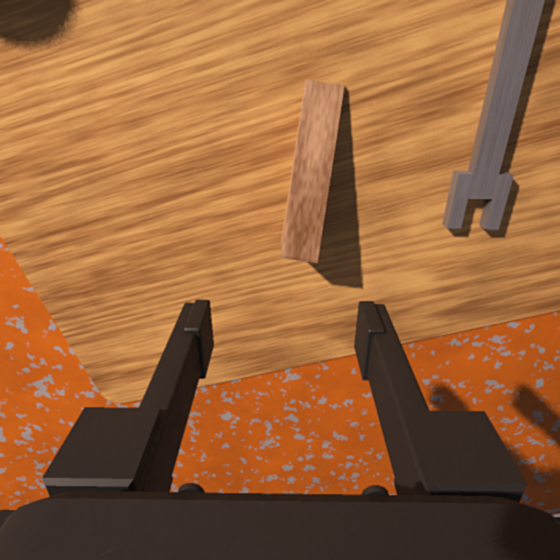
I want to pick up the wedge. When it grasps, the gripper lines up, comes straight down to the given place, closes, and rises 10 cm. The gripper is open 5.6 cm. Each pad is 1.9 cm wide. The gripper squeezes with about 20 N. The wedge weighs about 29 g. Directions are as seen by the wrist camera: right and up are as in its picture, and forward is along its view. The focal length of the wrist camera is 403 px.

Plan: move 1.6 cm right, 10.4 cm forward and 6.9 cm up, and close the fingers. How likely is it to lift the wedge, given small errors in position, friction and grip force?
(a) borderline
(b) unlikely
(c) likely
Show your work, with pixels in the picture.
Open fingertips: (263, 200) and (349, 200)
Their height above the table: 2.0 cm
Way in: clear.
The fingers overlap it by 0.8 cm from their tips.
Width at the pads: 2.6 cm
Once gripped, the pads press on it head-on.
Weight: about 29 g
Center of mass: (307, 194), 0.2 cm horizontally from the middle of where it's gripped
The pads can hold that.
Answer: c

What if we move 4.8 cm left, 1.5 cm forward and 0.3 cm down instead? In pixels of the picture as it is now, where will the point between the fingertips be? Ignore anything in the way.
(171, 326)

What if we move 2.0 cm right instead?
(335, 323)

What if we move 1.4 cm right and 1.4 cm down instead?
(319, 360)

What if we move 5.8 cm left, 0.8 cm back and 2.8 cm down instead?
(126, 401)
